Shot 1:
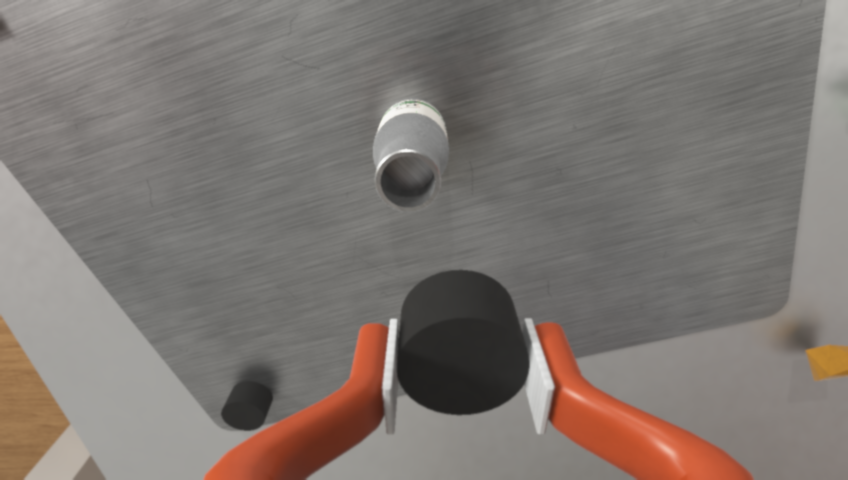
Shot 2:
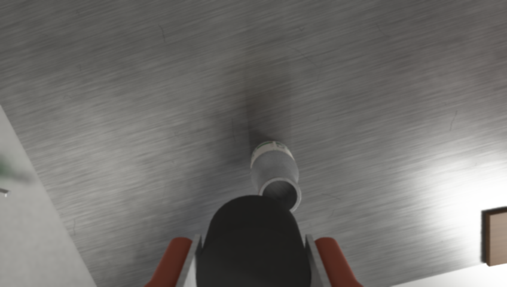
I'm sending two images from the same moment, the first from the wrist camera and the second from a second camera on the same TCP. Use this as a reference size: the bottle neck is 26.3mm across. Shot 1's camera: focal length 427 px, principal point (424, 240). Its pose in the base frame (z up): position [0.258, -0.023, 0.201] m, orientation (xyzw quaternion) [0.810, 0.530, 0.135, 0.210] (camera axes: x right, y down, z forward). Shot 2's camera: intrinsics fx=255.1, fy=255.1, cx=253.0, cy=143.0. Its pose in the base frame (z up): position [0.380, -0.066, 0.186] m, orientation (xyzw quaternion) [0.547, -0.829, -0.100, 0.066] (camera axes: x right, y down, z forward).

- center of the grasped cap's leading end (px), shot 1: (457, 317)
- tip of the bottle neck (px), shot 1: (407, 182)
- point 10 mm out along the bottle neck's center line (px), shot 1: (406, 192)
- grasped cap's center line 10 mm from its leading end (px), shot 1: (460, 341)
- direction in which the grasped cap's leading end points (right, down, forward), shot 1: [0.00, -0.48, 0.88]
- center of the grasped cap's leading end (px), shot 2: (253, 236)
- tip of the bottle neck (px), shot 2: (279, 197)
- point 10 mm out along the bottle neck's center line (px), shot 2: (281, 204)
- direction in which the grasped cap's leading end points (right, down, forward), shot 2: [0.00, -0.24, 0.97]
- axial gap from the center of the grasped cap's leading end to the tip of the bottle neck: 0.0636 m
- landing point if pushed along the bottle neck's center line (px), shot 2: (253, 173)
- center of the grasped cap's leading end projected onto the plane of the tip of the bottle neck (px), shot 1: (447, 217)

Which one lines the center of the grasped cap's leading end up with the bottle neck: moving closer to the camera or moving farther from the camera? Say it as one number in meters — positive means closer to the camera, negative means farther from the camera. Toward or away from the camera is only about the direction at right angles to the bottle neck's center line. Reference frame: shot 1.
0.0155

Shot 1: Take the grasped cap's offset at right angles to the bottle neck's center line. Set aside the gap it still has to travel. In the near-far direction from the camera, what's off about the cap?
It's too far from the camera.

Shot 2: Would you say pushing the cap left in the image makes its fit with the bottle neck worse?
Yes

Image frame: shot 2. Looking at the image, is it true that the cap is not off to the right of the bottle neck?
Yes

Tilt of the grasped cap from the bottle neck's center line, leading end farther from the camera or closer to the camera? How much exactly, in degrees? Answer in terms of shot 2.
0°
